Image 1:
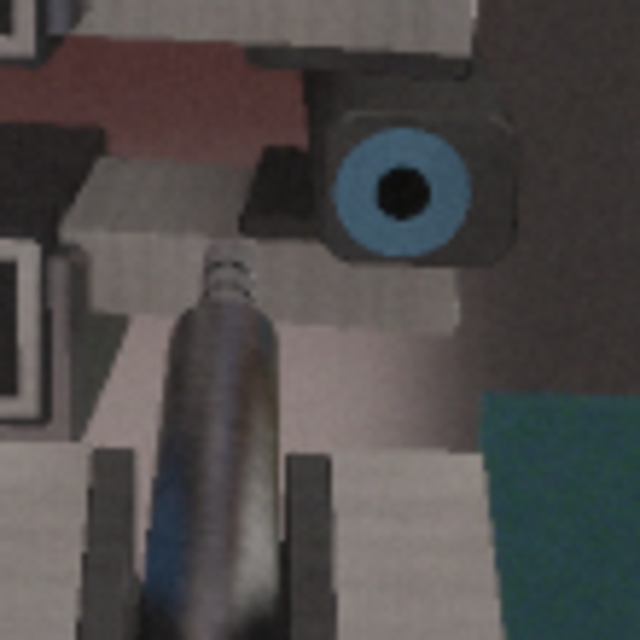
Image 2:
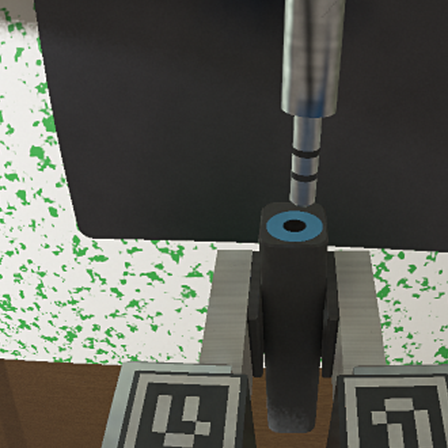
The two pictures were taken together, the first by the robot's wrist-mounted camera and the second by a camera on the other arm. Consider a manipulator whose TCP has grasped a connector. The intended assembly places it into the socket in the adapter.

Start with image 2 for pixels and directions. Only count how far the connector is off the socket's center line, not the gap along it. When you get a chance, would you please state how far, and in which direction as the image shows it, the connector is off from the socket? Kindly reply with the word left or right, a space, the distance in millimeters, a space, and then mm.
right 1.2 mm

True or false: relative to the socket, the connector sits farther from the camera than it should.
False

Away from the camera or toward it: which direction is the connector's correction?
Away from the camera.

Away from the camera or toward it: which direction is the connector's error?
Toward the camera.

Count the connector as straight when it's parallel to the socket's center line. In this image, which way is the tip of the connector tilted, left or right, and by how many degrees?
Left, 3.0 degrees

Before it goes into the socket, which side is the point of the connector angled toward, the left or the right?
It's angled toward the left.
